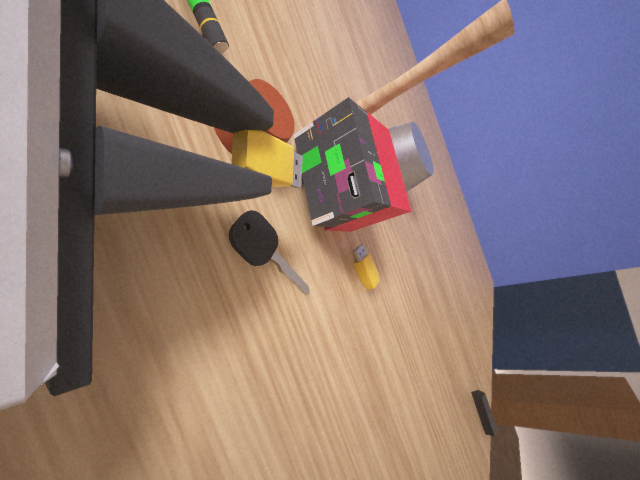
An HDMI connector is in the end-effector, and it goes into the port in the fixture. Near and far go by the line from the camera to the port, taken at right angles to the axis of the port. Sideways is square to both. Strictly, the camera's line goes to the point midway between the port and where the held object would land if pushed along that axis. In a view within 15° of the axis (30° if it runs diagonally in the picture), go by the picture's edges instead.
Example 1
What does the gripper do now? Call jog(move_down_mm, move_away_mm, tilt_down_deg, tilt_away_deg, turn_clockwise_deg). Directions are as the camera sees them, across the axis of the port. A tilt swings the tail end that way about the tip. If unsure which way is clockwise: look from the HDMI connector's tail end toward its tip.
jog(-2.1, -3.3, 3, 4, -17)
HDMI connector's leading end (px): (298, 172)
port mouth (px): (353, 185)
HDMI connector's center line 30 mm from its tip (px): (245, 152)
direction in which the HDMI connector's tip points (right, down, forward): [0.54, 0.02, 0.84]
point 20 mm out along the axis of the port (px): (332, 178)
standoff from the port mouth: 41.4 mm
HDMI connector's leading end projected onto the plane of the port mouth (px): (347, 187)
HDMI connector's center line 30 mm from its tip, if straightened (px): (241, 155)
